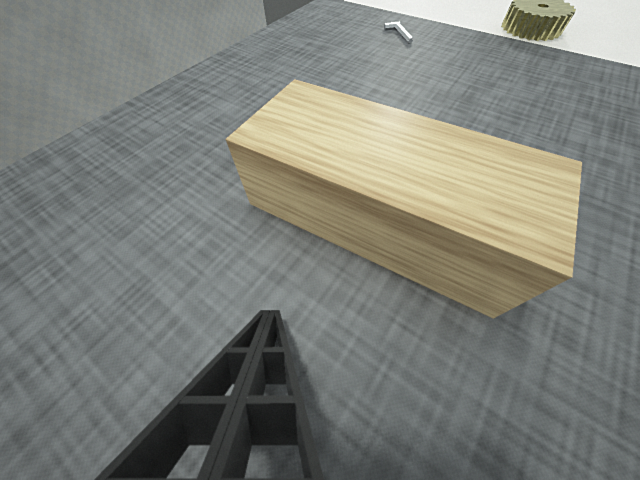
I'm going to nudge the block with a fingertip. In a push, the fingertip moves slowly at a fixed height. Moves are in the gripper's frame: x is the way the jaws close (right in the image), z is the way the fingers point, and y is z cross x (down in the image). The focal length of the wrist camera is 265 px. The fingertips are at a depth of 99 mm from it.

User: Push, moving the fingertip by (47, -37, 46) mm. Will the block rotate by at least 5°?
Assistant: Yes
